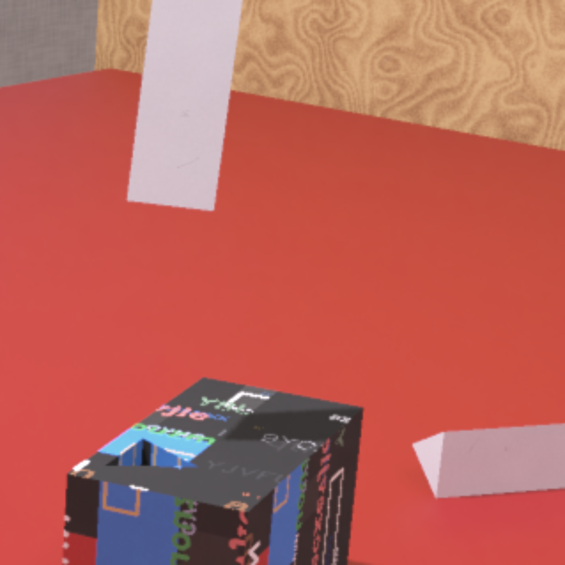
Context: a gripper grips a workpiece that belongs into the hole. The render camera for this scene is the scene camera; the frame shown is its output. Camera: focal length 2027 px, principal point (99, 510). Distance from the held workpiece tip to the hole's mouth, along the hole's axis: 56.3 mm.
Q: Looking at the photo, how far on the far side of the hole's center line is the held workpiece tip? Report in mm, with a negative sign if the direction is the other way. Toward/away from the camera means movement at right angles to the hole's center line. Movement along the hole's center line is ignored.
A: 24
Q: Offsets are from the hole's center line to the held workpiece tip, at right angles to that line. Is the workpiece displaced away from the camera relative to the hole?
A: Yes
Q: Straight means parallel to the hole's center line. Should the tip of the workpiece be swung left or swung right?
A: It should be swung right.
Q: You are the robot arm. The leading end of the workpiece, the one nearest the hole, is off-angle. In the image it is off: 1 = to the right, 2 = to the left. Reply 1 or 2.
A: 2
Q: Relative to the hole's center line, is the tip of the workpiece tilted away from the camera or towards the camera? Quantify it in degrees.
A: towards, 10°
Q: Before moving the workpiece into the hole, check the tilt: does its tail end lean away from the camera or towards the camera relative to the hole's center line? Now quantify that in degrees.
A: away, 10°
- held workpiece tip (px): (166, 203)
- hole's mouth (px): (148, 456)
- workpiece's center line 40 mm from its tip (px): (189, 34)
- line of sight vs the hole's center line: 70°
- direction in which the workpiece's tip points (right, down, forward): [-0.12, 0.97, 0.21]
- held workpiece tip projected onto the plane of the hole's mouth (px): (152, 423)
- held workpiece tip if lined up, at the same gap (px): (163, 227)
